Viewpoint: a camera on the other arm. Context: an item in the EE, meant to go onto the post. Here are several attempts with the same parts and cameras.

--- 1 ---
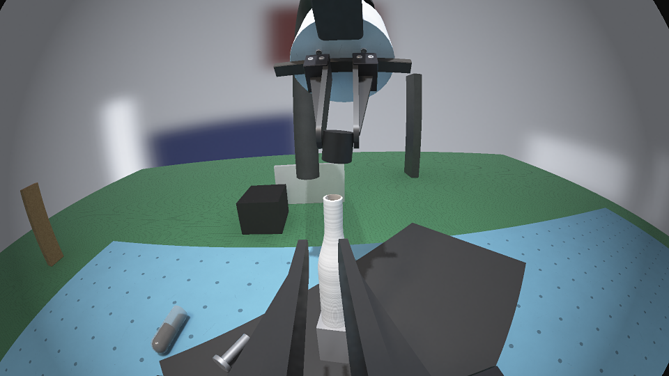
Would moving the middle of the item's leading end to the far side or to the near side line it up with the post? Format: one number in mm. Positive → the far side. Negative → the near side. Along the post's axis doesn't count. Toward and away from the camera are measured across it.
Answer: -2.1
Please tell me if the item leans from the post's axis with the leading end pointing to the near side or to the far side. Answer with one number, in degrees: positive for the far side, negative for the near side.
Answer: 0
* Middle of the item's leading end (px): (336, 160)
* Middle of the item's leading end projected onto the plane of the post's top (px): (337, 196)

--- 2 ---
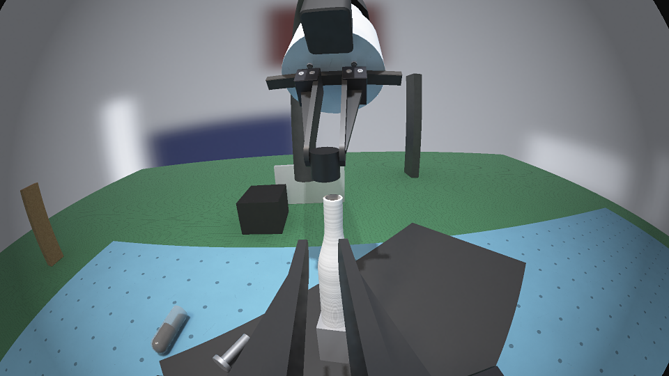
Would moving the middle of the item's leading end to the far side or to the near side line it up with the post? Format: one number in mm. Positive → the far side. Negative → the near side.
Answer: -5.2
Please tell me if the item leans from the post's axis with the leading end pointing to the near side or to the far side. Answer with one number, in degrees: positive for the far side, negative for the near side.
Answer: +5
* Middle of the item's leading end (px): (325, 177)
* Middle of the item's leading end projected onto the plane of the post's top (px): (326, 194)

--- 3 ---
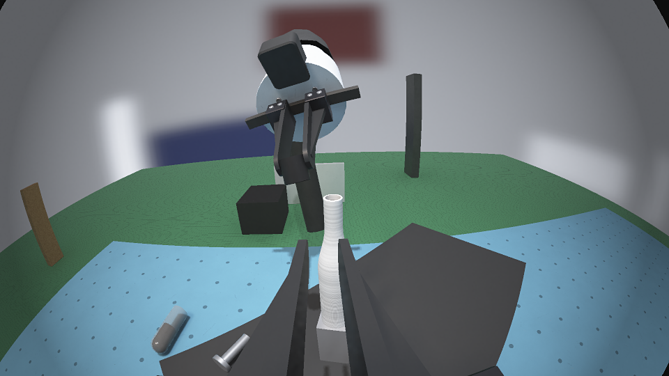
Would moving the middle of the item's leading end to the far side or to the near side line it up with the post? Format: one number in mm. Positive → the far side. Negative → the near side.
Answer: -16.1
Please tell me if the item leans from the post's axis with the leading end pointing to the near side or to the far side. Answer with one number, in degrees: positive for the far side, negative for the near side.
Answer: -15
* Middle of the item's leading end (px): (297, 182)
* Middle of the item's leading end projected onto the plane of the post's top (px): (298, 190)

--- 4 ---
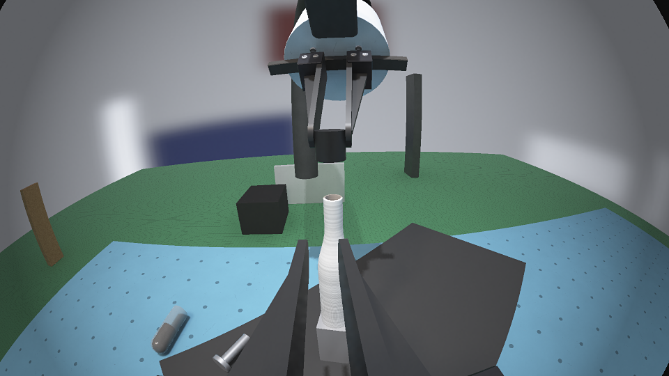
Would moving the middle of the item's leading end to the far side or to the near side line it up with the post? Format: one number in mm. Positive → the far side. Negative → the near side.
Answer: +0.3
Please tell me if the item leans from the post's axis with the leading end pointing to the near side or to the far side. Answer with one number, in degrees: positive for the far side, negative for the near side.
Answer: 0
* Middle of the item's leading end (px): (330, 159)
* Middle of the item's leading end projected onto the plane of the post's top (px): (331, 197)

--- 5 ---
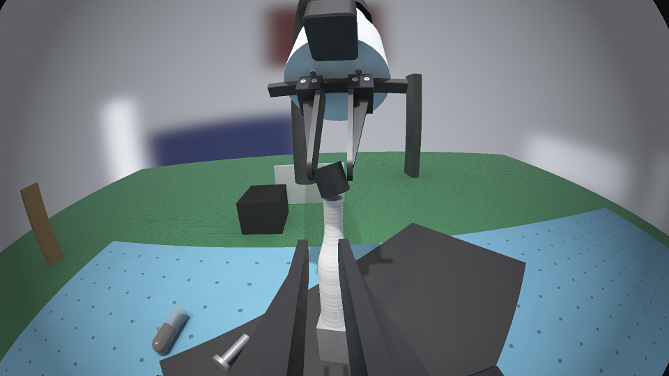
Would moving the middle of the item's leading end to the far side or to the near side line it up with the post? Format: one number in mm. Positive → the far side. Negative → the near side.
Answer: +3.4
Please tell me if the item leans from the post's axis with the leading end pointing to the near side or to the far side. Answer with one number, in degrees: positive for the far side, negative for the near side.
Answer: -12
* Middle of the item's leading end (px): (335, 193)
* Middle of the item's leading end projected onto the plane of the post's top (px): (336, 199)

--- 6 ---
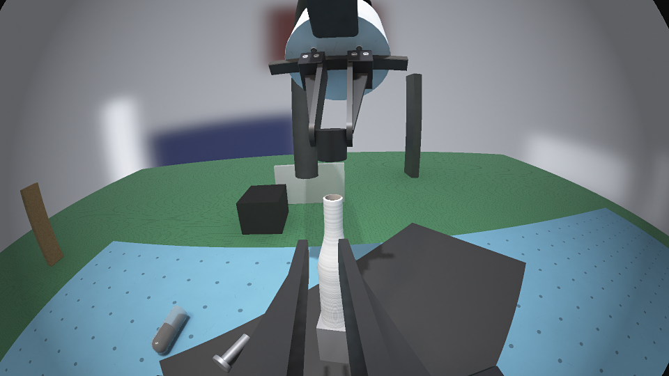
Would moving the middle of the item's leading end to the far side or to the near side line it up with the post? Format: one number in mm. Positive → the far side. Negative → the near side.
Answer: 0.0
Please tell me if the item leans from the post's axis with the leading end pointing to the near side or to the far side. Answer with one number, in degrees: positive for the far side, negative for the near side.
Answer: 0
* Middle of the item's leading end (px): (331, 158)
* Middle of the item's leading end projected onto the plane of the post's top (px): (332, 197)

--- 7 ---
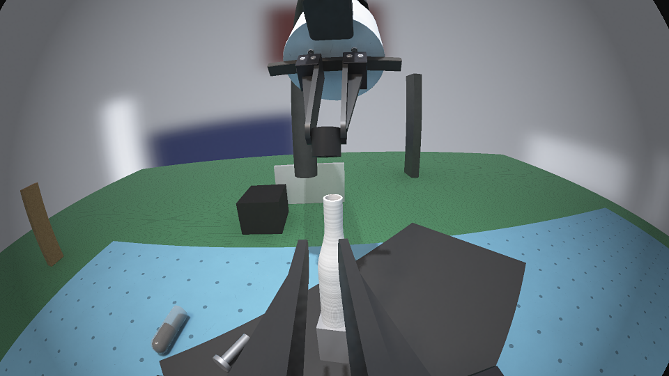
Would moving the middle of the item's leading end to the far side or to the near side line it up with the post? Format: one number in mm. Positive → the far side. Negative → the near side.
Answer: -5.1
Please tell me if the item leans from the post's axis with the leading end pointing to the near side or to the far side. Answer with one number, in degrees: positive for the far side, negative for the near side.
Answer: -14
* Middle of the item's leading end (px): (326, 156)
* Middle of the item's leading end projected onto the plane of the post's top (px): (327, 194)

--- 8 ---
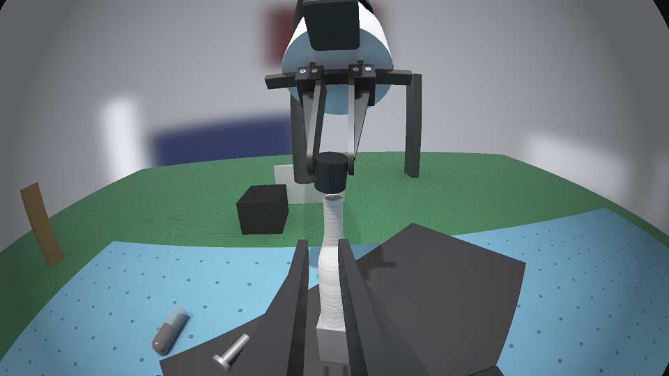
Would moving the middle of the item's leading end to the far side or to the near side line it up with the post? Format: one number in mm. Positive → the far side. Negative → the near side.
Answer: +8.7
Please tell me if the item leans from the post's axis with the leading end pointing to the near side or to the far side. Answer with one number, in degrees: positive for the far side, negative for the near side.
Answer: +11
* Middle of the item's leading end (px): (330, 186)
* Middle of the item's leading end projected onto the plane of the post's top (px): (330, 203)
